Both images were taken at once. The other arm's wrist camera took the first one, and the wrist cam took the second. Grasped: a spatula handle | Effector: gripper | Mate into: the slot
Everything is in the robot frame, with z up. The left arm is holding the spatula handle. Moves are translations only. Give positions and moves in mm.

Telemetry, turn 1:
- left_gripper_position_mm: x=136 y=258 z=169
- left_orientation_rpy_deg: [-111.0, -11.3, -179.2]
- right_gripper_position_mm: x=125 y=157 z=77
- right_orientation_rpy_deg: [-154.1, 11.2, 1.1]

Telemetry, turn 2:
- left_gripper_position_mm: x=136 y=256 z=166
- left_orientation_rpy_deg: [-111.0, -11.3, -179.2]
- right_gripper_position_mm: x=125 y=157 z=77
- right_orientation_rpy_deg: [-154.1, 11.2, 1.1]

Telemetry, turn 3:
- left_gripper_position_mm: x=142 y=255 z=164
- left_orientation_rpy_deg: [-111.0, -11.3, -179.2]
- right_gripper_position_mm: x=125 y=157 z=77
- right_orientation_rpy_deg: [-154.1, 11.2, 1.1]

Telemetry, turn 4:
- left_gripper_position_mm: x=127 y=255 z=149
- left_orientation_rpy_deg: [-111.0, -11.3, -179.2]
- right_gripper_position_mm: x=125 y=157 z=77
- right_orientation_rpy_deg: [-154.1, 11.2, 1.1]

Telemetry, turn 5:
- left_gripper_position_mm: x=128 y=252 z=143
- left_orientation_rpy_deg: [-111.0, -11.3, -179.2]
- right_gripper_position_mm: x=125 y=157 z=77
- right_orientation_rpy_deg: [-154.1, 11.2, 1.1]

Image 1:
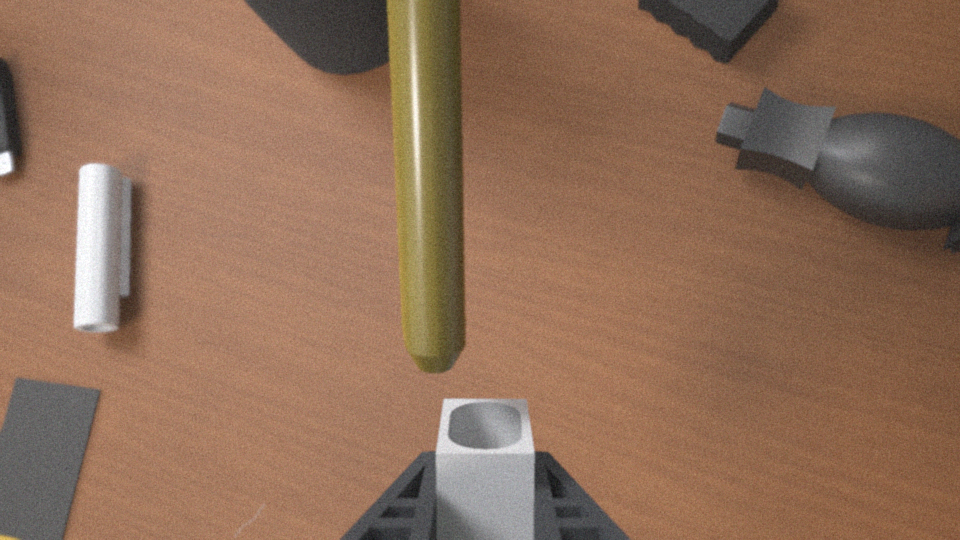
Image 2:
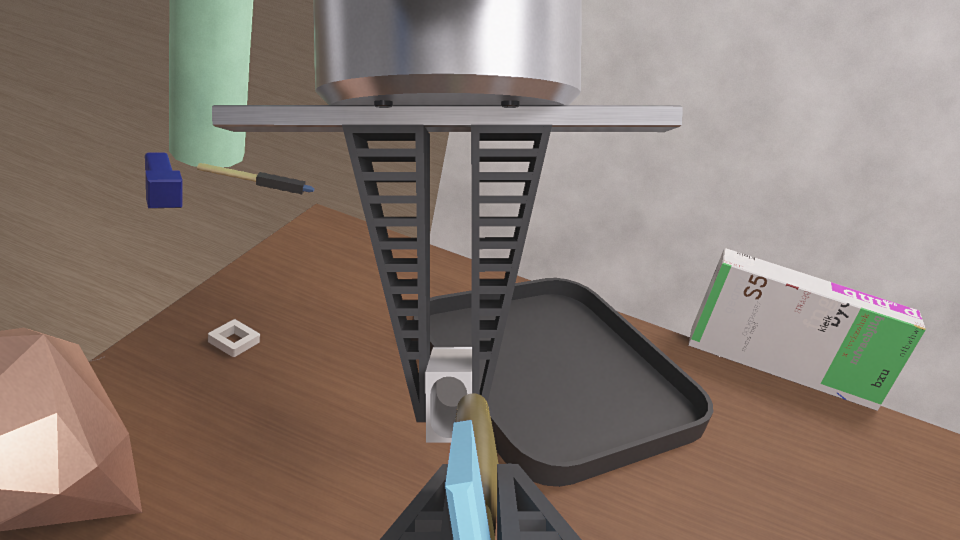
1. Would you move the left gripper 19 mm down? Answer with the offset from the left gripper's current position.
x=0 y=0 z=-19
